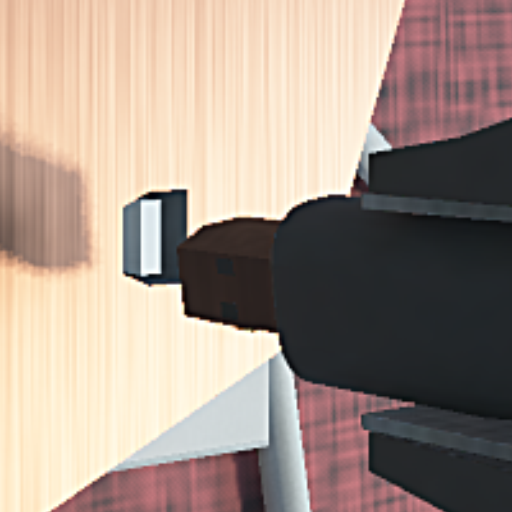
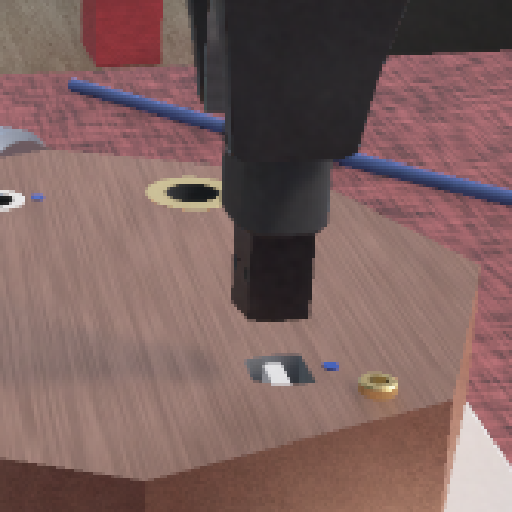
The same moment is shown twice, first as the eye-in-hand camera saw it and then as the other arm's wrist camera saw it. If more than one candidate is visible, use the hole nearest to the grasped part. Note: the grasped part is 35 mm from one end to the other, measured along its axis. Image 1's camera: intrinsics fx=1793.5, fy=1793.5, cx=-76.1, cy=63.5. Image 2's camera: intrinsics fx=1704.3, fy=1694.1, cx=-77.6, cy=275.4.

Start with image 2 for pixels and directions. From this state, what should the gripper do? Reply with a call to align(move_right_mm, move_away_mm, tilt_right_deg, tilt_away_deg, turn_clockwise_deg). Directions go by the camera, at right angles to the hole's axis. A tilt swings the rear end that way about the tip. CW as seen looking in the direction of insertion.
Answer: align(1.6, 2.4, 0, 0, 8)
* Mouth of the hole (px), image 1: (156, 238)
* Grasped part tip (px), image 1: (211, 272)
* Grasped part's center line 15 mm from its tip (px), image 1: (349, 291)
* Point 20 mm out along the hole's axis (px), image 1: (327, 259)
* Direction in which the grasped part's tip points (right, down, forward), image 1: [-0.55, 0.00, 0.83]
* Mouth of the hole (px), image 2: (278, 369)
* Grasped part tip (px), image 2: (268, 308)
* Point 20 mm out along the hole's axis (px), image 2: (287, 220)
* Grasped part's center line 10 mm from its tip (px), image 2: (272, 232)
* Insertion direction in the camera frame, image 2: [0.03, 0.92, 0.40]
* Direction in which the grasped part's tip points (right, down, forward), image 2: [0.03, 0.92, 0.40]
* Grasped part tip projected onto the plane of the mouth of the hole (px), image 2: (264, 377)
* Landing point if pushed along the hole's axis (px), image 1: (137, 261)
